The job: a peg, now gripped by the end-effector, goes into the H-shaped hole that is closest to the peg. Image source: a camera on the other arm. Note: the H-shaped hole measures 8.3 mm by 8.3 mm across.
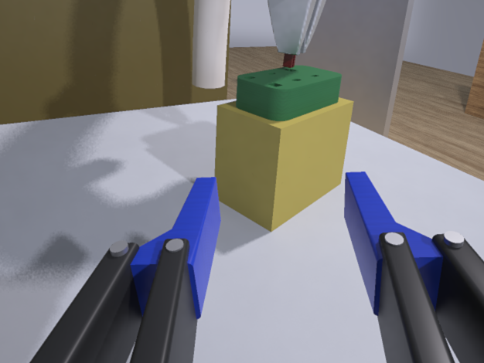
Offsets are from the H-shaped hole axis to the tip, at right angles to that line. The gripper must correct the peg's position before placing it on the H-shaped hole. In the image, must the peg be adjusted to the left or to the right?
To the right
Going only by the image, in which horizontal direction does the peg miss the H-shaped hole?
Leftward
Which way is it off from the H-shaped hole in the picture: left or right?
Left
